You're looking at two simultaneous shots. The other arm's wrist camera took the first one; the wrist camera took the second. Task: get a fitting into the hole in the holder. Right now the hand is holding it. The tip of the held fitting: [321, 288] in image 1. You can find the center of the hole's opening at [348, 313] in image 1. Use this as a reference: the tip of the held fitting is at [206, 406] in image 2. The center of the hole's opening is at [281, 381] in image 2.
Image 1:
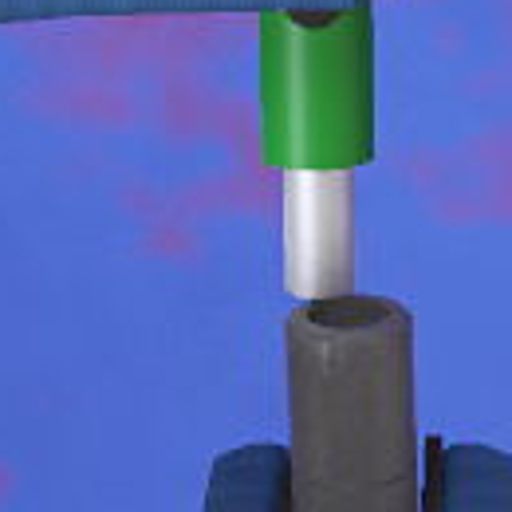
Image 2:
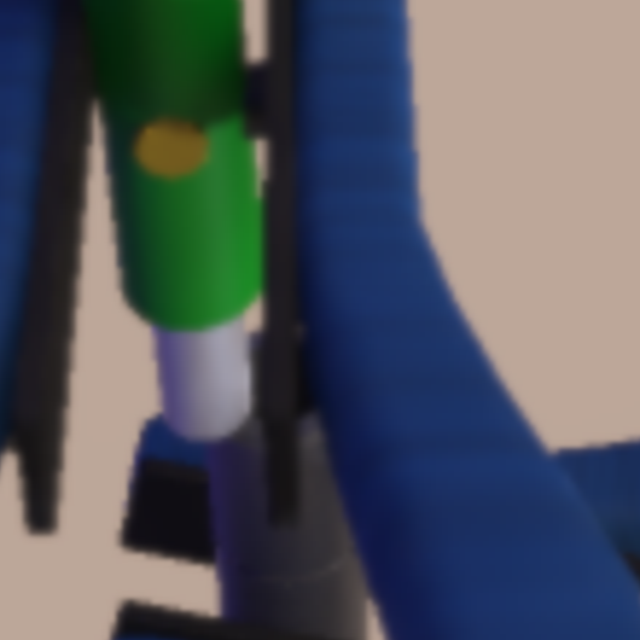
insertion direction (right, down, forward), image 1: [0.02, 0.98, 0.22]

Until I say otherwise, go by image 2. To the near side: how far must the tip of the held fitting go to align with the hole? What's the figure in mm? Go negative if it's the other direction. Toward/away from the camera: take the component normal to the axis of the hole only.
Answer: -1.5

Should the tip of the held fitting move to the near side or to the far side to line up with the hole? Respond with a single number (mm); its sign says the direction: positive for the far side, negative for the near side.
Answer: +1.5
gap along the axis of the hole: 0.4 mm
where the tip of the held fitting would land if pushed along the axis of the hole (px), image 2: [207, 411]
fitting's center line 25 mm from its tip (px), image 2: [166, 17]
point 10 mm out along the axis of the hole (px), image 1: [341, 161]
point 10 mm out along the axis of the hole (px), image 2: [273, 239]
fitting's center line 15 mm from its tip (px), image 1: [316, 63]
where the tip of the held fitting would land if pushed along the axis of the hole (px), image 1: [321, 294]

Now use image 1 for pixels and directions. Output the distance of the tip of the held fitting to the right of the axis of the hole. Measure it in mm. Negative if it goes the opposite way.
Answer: -1.7
